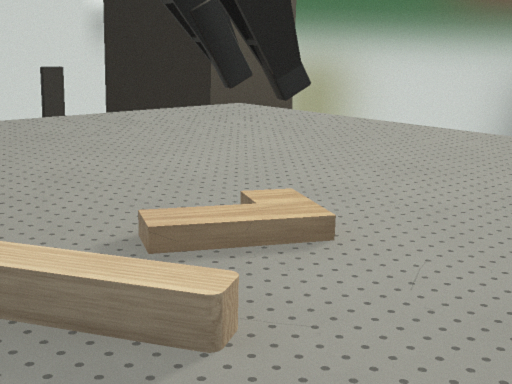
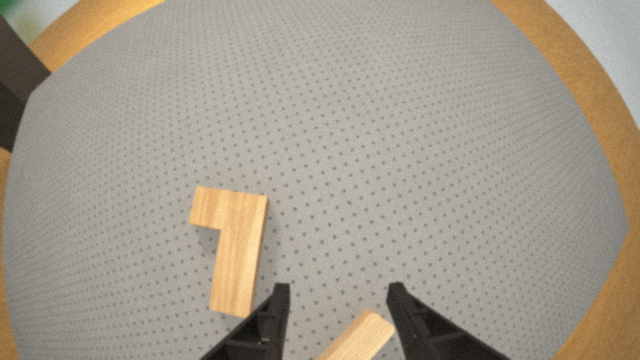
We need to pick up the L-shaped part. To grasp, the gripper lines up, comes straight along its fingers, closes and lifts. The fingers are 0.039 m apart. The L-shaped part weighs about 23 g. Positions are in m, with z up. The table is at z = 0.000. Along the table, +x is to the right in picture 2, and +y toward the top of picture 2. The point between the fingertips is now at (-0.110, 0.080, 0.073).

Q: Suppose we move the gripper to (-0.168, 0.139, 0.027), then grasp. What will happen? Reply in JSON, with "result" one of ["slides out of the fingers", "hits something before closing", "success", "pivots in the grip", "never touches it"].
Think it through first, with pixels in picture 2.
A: Open fingertips: (213, 187) and (269, 189)
Their height above the table: 0.027 m
Way in: clear.
Between the pads: nothing. They close 0.026 m to the side of it.
Answer: {"result": "never touches it"}

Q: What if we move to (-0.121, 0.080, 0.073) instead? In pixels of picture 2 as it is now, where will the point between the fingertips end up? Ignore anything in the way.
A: (311, 294)

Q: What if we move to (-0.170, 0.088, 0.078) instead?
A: (192, 267)

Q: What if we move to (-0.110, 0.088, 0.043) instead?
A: (333, 273)

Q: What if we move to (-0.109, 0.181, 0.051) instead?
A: (333, 110)

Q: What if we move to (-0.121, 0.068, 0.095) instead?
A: (311, 337)

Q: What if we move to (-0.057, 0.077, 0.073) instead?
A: (456, 289)

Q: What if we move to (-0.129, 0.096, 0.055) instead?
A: (294, 256)

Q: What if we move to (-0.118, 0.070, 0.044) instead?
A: (317, 307)
